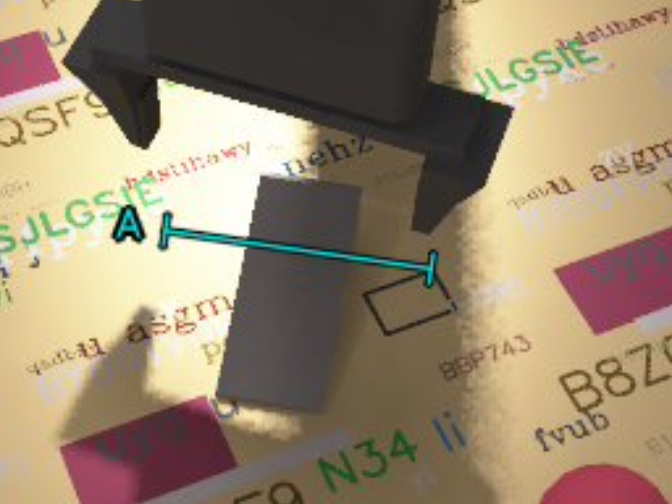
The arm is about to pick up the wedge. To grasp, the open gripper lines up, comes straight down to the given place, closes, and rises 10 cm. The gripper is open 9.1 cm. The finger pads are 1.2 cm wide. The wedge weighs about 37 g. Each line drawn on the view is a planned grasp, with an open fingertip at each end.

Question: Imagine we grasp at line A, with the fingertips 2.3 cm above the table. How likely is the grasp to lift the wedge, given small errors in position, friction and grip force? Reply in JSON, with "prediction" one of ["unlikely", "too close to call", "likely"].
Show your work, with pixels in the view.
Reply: Open fingertips: (165, 230) and (431, 268)
Way in: clear.
Between the pads: nothing. They close 0.3 cm short of it.
Answer: {"prediction": "unlikely"}
